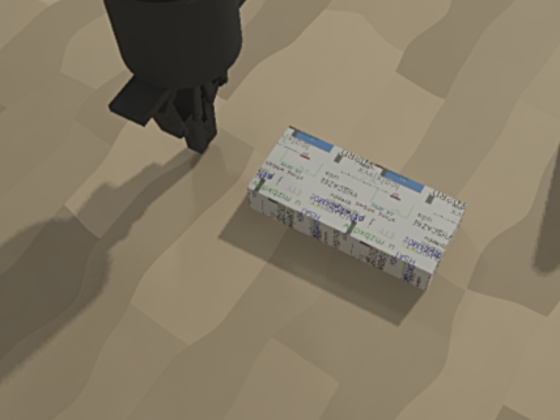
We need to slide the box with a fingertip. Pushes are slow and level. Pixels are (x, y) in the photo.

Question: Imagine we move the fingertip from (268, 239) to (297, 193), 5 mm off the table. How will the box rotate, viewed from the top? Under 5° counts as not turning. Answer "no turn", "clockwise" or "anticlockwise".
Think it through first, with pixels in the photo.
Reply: In the photo, it goes mostly up.
The center of mass is at (355, 205). Projected to the push's height, it's at (355, 211).
The push's line passes left of the center of mass.
Pushing up, left of the center of mass, turns it clockwise.
Answer: clockwise
